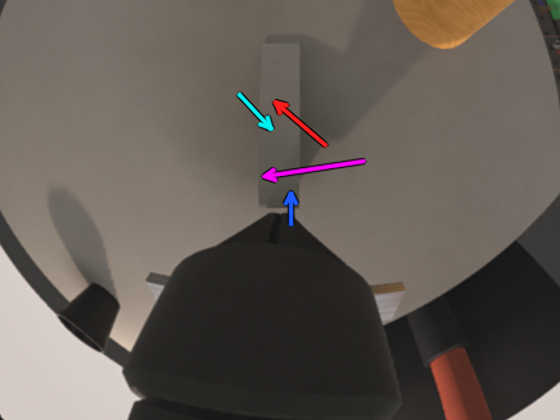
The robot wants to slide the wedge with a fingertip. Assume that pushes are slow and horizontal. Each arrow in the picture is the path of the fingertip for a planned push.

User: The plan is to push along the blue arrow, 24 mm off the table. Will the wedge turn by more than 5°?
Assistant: No.
